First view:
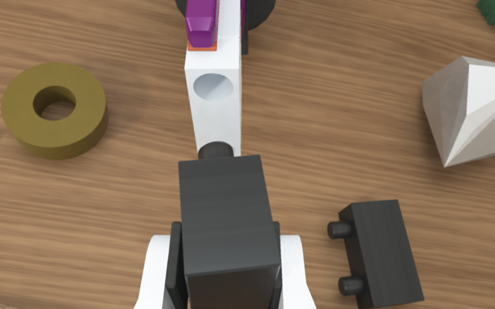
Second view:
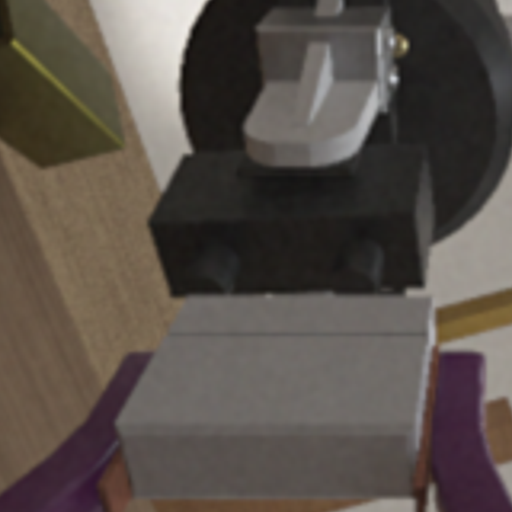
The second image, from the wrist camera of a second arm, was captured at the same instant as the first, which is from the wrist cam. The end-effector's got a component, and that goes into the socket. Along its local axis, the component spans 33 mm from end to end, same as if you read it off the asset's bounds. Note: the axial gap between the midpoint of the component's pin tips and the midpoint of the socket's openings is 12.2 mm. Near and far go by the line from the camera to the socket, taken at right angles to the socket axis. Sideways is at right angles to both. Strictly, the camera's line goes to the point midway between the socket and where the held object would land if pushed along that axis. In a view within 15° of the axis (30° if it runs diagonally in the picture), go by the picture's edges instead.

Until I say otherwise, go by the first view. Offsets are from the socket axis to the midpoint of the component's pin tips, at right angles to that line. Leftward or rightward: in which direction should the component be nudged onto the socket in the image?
Leftward

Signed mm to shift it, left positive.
1 mm

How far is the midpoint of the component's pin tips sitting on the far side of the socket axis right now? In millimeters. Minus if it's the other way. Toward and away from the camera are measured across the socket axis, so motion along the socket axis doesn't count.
+8

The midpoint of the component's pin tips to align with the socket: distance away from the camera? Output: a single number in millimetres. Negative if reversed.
-8

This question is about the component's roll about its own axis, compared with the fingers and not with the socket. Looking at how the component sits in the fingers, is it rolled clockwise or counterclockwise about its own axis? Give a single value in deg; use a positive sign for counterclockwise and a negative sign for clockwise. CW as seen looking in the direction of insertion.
-3

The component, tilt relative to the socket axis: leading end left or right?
left

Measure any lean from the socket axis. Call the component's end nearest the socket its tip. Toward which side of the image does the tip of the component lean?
Left

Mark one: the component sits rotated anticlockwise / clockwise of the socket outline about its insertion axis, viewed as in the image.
clockwise

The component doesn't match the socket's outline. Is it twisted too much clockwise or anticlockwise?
clockwise

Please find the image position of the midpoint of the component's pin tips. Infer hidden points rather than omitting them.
(215, 179)

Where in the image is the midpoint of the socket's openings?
(216, 122)

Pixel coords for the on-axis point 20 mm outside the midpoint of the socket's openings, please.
(212, 190)

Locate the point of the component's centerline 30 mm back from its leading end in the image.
(229, 298)

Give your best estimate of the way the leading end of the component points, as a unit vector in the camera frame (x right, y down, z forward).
[-0.14, -0.80, 0.58]

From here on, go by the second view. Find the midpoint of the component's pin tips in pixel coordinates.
(278, 290)

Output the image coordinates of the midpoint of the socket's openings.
(314, 329)

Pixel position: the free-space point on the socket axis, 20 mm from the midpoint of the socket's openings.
(334, 267)

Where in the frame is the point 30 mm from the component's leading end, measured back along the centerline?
(309, 192)

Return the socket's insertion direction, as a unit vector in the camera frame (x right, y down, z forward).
[-0.01, 0.47, -0.88]

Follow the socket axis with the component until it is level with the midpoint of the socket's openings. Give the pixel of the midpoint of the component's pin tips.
(262, 330)

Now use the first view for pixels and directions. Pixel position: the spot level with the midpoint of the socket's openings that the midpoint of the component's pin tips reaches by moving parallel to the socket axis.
(217, 141)
